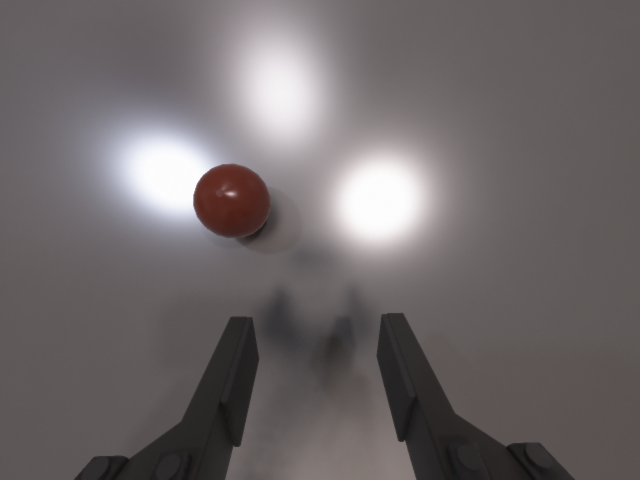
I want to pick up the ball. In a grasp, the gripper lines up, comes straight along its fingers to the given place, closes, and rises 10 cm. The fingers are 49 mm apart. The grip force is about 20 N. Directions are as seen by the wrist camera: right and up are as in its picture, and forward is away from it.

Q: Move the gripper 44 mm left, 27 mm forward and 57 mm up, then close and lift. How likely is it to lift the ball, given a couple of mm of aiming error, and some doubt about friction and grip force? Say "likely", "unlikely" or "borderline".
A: borderline
